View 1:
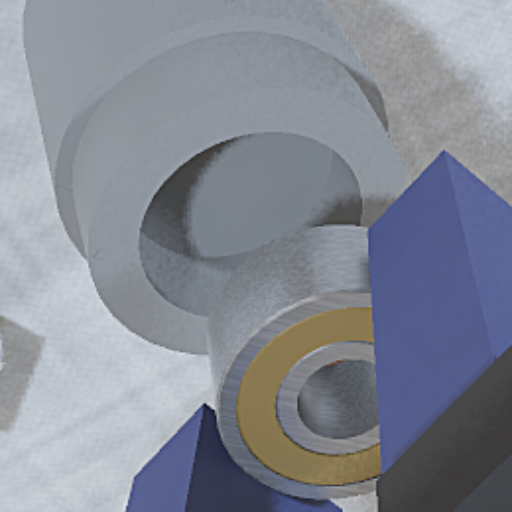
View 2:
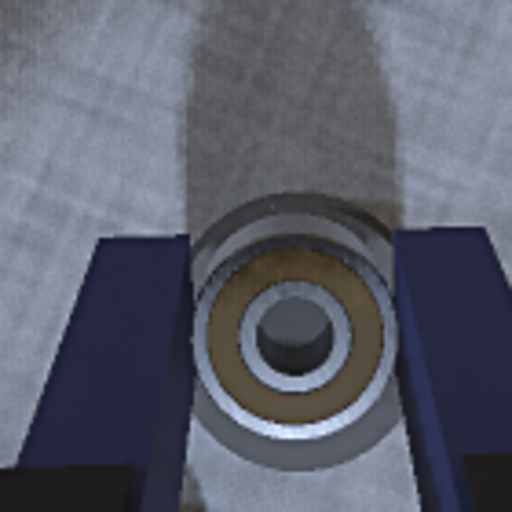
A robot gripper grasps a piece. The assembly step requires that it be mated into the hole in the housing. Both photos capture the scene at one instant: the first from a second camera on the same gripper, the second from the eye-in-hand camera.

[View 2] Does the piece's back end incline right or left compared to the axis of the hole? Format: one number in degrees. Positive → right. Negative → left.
+1
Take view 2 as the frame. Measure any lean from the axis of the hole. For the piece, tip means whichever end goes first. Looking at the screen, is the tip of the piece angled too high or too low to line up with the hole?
Too high
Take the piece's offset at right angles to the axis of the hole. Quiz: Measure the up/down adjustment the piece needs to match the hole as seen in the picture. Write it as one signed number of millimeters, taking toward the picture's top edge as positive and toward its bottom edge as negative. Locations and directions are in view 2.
-5.1 mm
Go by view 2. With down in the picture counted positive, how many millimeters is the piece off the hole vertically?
-5.1 mm
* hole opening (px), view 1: (253, 228)
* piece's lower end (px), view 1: (326, 328)
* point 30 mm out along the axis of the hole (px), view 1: (331, 421)
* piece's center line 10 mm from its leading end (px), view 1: (342, 389)
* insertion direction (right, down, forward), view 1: [-0.31, -0.47, 0.83]
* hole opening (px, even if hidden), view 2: (298, 335)
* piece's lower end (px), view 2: (293, 309)
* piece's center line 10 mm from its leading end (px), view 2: (294, 332)
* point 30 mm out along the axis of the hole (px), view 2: (300, 368)
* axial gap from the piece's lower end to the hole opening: 14.7 mm
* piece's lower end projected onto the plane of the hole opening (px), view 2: (293, 299)
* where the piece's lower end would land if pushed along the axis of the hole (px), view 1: (289, 242)
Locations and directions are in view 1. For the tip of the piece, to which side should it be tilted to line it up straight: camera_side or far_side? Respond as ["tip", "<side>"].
["tip", "camera_side"]
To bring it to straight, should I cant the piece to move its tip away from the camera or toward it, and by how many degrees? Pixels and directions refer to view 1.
Tip toward the camera, 8°
